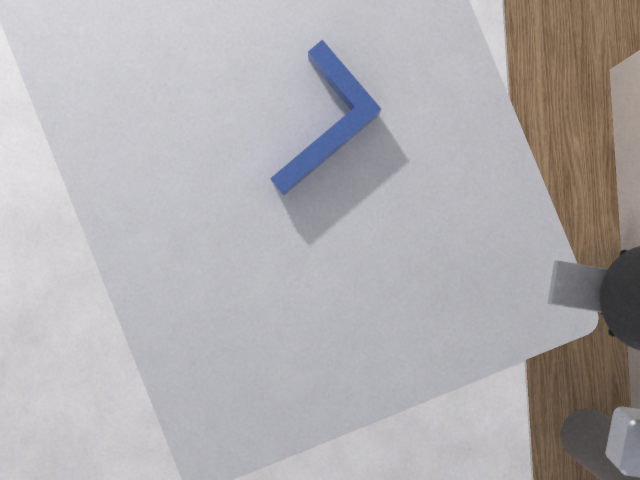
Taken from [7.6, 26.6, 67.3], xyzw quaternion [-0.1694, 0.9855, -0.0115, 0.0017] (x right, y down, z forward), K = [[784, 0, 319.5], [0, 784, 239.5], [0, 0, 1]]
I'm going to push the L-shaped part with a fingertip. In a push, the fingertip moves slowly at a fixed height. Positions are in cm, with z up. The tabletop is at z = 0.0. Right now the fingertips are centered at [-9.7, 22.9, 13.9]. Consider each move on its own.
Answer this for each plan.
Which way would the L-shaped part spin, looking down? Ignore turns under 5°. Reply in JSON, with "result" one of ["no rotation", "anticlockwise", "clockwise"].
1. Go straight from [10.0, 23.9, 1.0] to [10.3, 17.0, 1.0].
{"result": "clockwise"}
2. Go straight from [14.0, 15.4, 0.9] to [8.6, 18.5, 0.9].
{"result": "anticlockwise"}
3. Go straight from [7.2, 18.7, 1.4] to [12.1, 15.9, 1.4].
{"result": "clockwise"}
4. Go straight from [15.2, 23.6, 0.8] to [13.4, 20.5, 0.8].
{"result": "no rotation"}
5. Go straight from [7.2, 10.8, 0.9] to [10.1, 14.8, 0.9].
{"result": "no rotation"}
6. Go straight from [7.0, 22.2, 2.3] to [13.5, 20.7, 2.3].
{"result": "clockwise"}
